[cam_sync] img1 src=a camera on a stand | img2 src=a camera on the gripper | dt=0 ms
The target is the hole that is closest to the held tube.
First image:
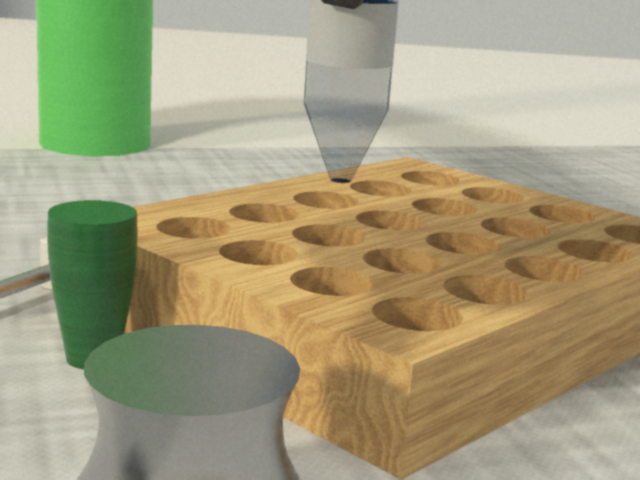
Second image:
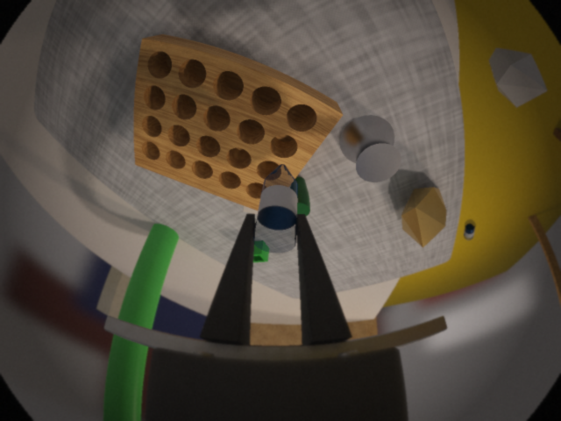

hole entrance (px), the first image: (332, 280)
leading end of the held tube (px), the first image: (340, 180)
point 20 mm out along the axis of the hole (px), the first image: (338, 194)
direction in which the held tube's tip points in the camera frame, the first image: [-0.06, 0.95, 0.30]
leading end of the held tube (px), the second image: (282, 167)
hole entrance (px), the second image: (283, 146)
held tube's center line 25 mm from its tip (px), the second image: (279, 197)
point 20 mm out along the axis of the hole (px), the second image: (281, 164)
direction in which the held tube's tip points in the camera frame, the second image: [0.07, -0.76, 0.64]
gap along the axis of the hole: 23.4 mm
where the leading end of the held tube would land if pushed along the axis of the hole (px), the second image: (284, 146)
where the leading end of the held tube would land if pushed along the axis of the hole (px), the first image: (333, 282)
